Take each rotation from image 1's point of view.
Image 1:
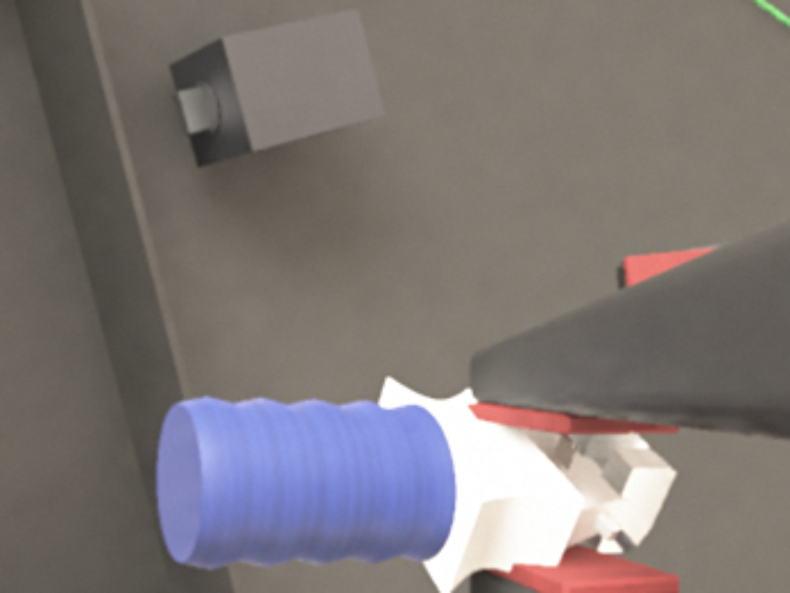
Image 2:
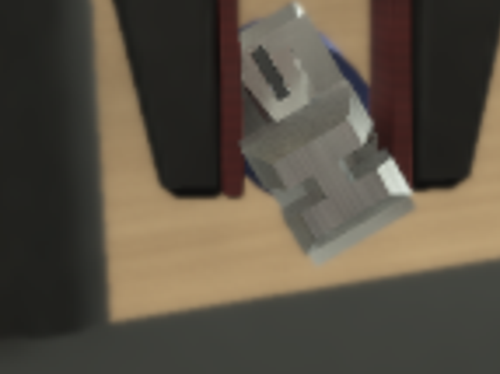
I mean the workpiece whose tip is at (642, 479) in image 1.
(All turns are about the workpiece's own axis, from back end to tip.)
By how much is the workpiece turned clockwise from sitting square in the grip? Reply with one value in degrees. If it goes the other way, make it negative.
+29
